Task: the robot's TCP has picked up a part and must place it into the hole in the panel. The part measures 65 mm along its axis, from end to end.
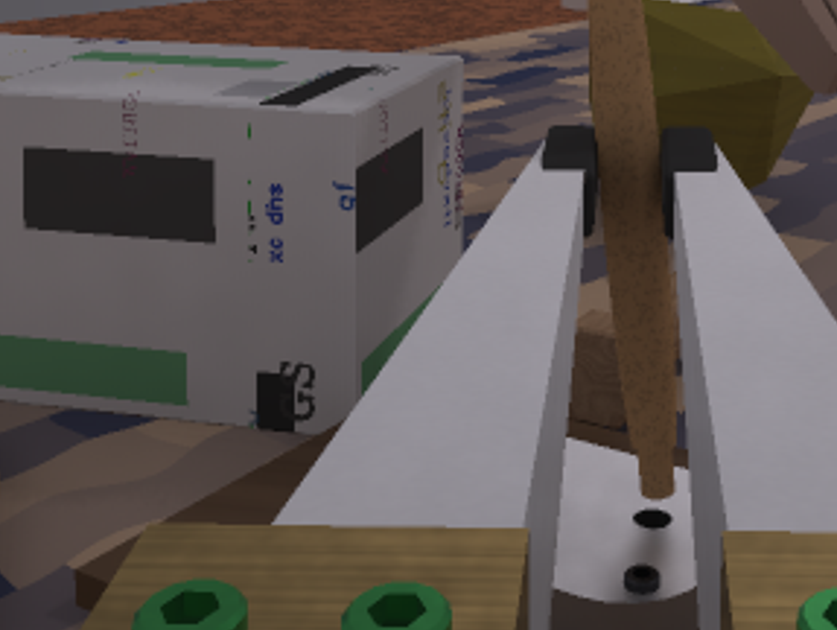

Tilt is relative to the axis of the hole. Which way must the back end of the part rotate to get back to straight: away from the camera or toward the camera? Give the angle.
Toward the camera, 2°
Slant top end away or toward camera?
toward
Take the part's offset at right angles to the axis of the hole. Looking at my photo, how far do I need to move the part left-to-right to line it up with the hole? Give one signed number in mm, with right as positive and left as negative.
-0.6 mm
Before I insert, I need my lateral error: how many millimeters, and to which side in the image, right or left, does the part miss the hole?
0.6 mm, right
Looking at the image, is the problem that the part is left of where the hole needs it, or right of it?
It's right of it.
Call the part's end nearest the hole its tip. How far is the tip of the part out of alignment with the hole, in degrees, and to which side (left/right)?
6 degrees, right
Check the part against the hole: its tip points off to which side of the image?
Right
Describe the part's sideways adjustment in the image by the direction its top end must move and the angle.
Right, 6°
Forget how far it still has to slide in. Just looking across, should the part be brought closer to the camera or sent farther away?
closer
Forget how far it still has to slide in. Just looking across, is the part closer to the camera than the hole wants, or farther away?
farther away
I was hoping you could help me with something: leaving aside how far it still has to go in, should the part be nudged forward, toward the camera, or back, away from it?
forward
